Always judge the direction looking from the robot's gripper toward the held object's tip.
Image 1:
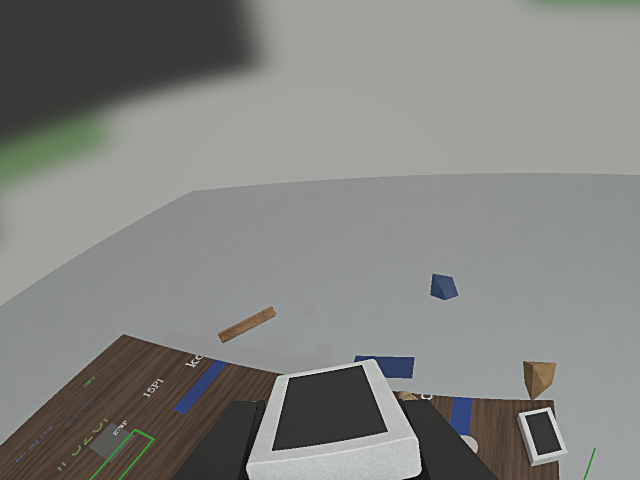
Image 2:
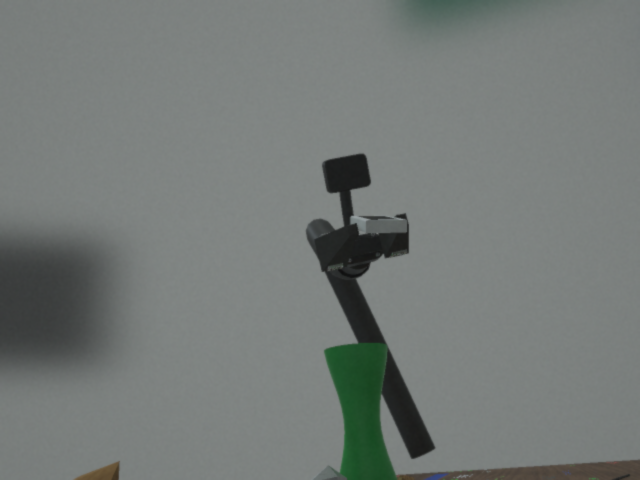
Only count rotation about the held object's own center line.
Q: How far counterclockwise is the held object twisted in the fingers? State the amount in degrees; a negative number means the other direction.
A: 11
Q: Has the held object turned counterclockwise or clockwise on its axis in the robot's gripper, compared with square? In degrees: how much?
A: 11 degrees counterclockwise
